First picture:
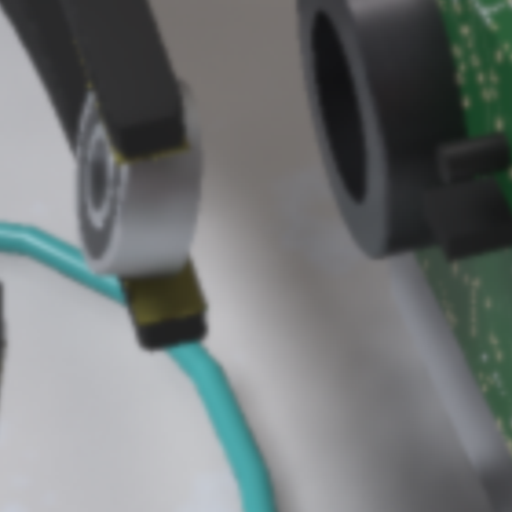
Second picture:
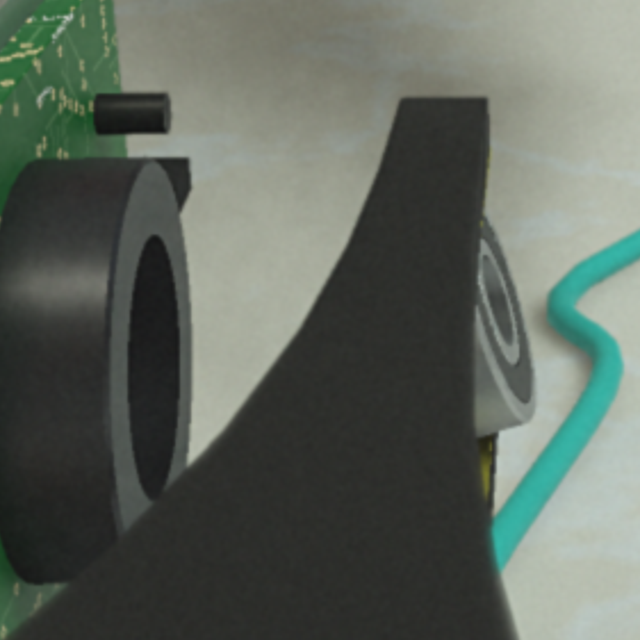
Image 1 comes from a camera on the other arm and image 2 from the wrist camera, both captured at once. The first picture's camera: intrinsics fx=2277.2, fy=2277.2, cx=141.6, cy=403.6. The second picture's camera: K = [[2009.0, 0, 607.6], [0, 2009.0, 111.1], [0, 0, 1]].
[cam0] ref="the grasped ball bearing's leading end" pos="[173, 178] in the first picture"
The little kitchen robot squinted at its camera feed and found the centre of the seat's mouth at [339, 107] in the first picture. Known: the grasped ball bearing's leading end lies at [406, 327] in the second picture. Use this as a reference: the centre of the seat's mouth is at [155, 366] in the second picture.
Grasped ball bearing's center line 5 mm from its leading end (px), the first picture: [124, 176]
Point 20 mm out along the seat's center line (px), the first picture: [148, 150]
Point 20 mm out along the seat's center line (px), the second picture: [419, 360]
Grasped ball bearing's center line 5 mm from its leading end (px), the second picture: [466, 309]
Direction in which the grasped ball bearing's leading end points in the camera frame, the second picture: [-0.95, 0.29, 0.11]
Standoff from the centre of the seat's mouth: 0.019 m
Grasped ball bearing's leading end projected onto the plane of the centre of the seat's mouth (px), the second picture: [167, 332]
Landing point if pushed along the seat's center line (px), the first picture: [354, 137]

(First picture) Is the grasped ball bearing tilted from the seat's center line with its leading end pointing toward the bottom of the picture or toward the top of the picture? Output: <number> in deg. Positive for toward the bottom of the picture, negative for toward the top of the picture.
15

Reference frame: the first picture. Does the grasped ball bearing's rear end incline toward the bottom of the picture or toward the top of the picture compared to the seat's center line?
Up

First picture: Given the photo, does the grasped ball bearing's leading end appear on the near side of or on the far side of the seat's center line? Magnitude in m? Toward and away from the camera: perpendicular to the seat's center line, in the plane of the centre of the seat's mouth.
0.004 m to the near side

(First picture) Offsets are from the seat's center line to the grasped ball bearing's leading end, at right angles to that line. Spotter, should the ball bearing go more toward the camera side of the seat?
No

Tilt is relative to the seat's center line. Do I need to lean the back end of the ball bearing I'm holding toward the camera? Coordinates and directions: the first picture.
No.

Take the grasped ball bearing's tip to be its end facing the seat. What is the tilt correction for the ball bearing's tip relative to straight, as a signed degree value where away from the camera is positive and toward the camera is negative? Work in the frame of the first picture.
-9°

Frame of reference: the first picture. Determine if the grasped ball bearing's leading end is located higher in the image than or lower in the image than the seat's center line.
Lower

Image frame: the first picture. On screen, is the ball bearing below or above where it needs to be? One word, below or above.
below

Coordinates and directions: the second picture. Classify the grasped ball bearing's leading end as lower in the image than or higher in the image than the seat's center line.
Higher

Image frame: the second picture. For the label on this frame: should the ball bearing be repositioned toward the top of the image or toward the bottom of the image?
Bottom
